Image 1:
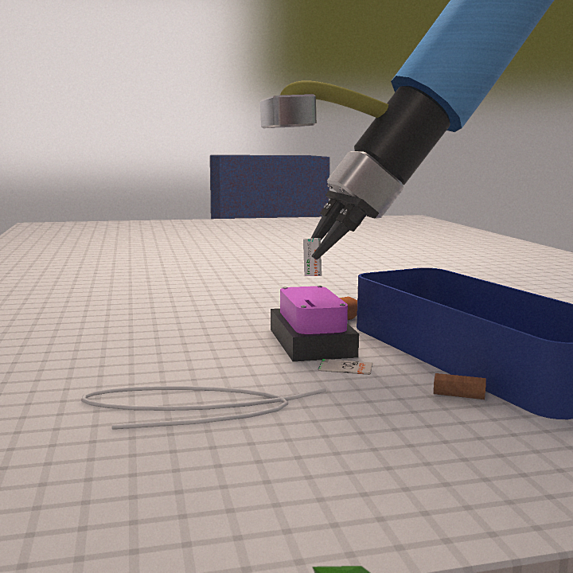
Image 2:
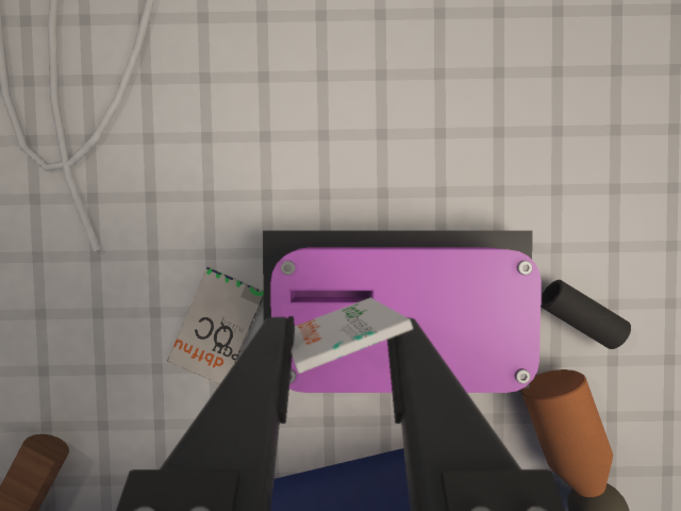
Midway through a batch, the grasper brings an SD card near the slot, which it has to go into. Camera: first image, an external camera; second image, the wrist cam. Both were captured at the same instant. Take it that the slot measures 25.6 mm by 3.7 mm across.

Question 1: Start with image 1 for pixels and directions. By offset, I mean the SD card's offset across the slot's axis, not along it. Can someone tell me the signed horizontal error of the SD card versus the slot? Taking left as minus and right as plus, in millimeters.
+2.0 mm
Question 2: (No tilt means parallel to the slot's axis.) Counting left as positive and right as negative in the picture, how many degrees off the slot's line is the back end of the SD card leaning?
2.9°
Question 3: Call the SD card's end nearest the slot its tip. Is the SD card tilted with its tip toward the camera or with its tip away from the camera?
It's tilted 10.0° with its tip toward the camera.
